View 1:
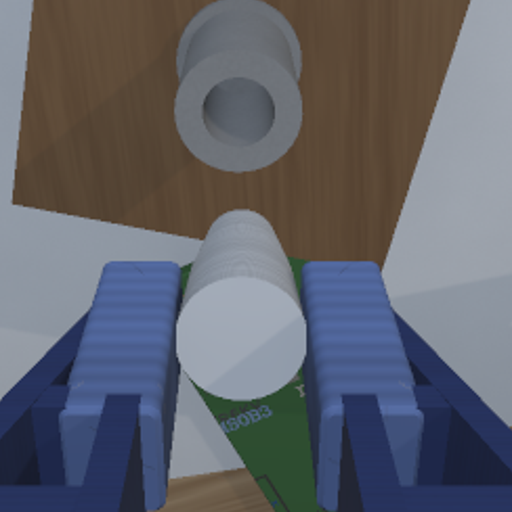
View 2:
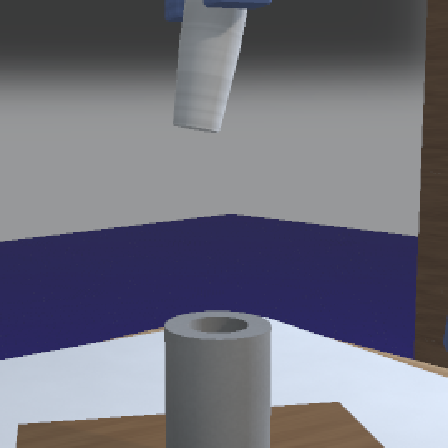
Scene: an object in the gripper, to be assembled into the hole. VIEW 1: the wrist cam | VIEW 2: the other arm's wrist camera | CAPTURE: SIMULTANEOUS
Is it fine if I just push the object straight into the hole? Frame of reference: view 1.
No. Tilt the object's back end 11° further from the camera, pivoting on its tip. Move the object 5.0 mm nearer to the camera. Then guide it straight in.
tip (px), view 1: [241, 243]
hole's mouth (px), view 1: [238, 112]
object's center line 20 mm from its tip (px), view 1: [241, 295]
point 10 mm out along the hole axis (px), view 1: [238, 131]
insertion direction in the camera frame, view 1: [0.00, -0.43, 0.90]
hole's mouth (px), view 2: [217, 324]
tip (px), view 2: [195, 128]
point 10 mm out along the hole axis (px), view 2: [217, 277]
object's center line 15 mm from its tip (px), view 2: [208, 52]
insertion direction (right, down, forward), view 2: [0.01, 0.99, 0.15]
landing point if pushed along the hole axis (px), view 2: [196, 327]
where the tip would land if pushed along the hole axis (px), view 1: [241, 139]
